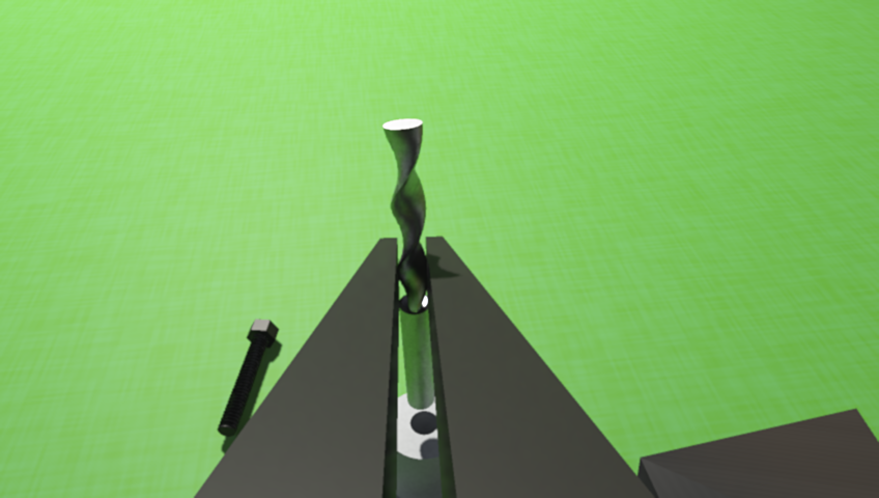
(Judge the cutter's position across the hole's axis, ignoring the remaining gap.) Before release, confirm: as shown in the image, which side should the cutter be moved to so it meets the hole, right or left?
Right
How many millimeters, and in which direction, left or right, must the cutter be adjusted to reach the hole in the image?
0.7 mm, right
